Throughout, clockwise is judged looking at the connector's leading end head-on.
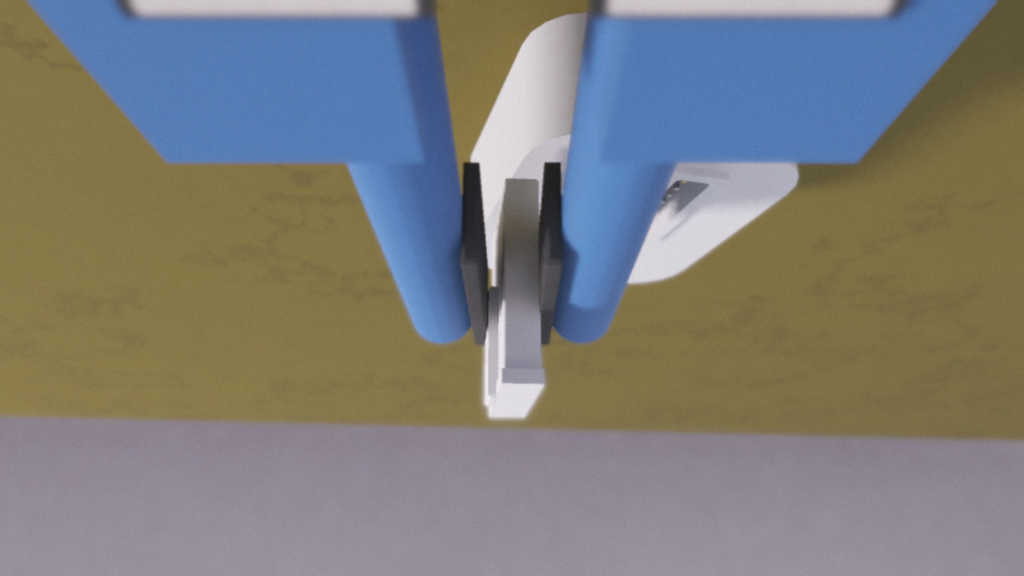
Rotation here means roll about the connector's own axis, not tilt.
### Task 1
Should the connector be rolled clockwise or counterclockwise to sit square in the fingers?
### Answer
clockwise
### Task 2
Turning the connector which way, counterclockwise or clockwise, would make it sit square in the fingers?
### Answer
clockwise
